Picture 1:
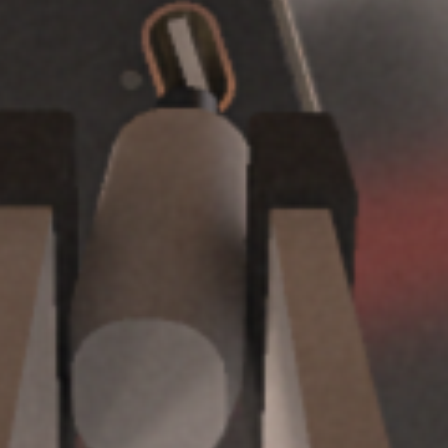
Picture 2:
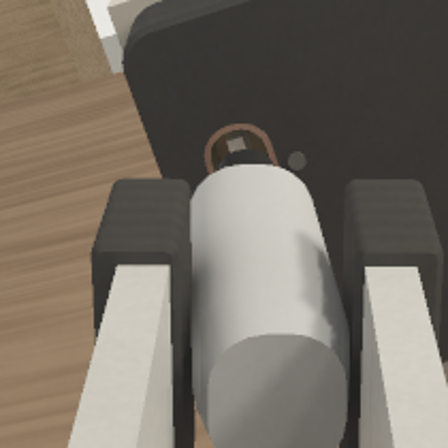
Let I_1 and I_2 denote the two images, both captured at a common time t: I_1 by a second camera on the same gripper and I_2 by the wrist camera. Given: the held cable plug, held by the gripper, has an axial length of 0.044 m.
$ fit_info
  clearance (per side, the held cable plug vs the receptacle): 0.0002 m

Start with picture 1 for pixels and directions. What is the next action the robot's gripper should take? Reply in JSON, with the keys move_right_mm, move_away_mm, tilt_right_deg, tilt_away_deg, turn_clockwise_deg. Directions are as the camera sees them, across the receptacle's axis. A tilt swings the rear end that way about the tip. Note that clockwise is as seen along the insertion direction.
{"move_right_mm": -0.1, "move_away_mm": -2.7, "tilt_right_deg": 3, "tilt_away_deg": -1, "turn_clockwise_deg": -18}
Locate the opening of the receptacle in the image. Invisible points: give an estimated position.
(188, 61)
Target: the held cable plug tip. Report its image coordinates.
(187, 140)
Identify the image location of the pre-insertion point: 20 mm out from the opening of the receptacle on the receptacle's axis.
(186, 133)
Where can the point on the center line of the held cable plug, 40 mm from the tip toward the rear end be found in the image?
(153, 365)
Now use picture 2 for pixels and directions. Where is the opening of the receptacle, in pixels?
(246, 176)
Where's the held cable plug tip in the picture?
(246, 199)
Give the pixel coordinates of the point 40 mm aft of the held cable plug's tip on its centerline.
(273, 380)
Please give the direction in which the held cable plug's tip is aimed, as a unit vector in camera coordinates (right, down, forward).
[-0.06, -0.34, 0.94]
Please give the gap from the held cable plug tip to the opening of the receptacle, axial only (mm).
14.8 mm
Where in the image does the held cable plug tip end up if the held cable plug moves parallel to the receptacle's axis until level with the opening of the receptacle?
(245, 153)
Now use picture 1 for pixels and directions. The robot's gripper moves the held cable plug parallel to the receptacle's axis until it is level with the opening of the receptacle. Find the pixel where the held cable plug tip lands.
(188, 87)
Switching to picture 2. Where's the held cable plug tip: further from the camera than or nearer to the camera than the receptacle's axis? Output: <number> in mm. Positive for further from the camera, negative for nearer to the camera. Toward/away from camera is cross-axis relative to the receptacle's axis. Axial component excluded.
-2.7
